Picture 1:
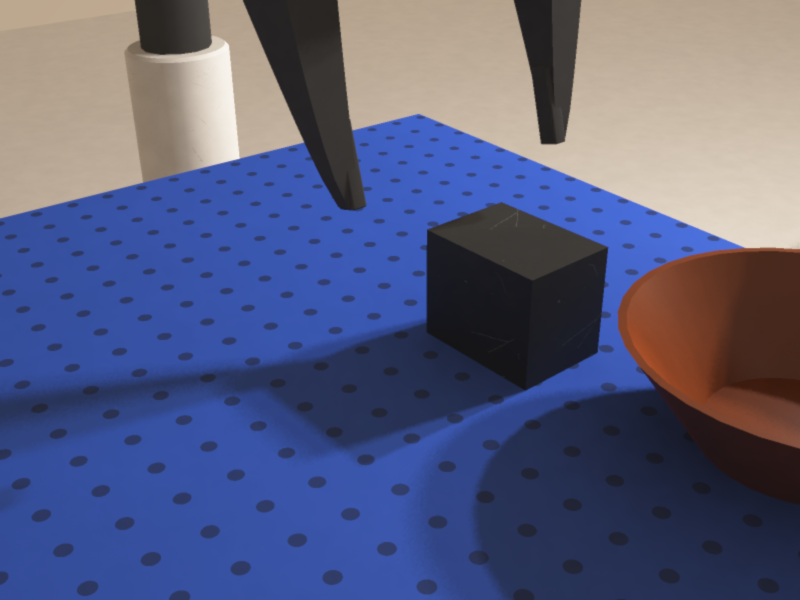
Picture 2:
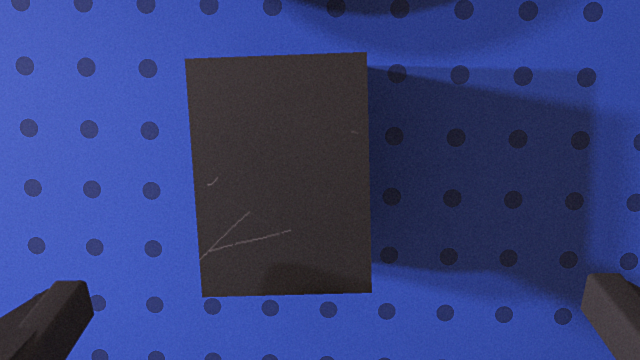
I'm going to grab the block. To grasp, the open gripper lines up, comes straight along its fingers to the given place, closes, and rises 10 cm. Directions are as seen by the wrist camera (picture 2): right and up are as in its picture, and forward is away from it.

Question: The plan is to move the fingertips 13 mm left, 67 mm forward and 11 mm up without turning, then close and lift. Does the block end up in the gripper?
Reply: Yes.
